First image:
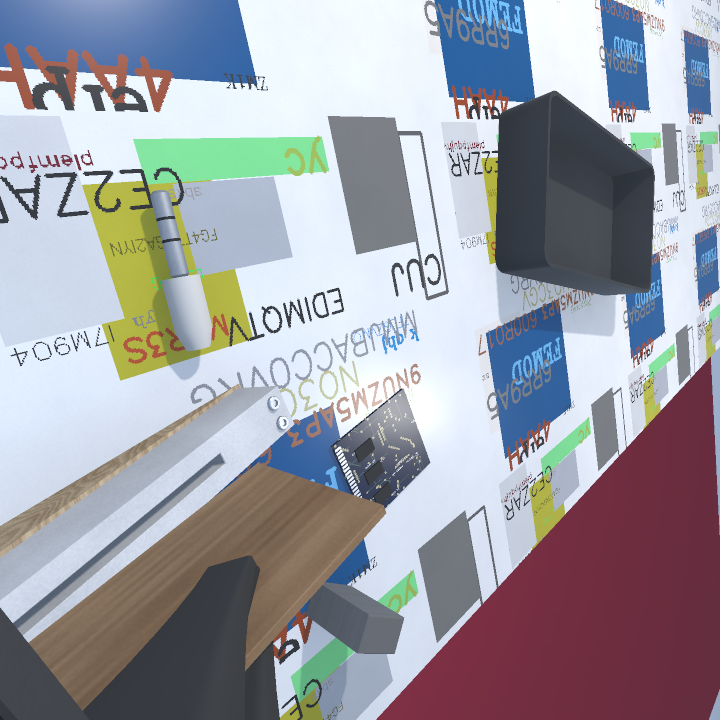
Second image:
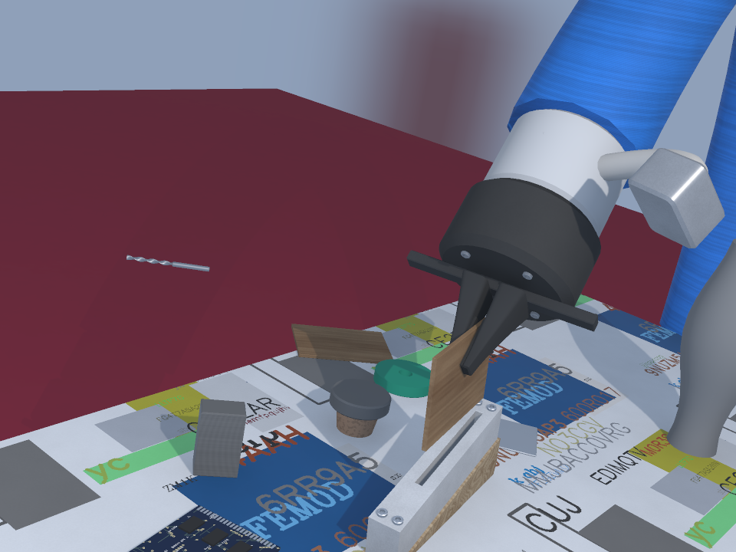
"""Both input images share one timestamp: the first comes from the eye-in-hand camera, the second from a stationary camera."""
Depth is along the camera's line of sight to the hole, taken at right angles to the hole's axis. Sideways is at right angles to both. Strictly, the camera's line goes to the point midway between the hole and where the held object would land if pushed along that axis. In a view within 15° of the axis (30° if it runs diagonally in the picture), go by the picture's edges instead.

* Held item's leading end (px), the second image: (454, 422)
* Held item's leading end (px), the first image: (160, 543)
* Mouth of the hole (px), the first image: (133, 533)

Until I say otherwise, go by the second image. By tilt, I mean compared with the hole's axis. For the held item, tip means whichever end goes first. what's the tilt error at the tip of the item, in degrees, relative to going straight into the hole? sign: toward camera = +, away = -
+8.9°

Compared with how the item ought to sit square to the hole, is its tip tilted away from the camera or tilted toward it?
Toward it
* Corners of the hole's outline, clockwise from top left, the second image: (475, 410), (482, 413), (421, 485), (414, 482)
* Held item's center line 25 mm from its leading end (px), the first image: (210, 577)
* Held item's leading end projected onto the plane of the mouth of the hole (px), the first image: (131, 534)
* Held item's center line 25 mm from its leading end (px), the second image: (459, 379)
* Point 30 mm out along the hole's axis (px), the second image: (456, 400)
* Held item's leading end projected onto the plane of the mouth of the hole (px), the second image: (450, 445)
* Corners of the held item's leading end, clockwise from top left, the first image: (22, 646), (256, 463), (259, 470), (28, 654)
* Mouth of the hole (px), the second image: (450, 445)
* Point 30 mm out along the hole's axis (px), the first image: (196, 551)

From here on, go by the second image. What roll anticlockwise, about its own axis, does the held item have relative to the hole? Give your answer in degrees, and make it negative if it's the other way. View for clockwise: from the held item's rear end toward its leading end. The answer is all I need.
0.0
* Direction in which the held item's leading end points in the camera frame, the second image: [-0.08, 0.92, 0.38]
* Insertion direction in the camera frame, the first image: [-0.79, 0.07, 0.61]

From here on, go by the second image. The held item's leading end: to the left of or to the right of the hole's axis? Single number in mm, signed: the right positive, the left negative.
0
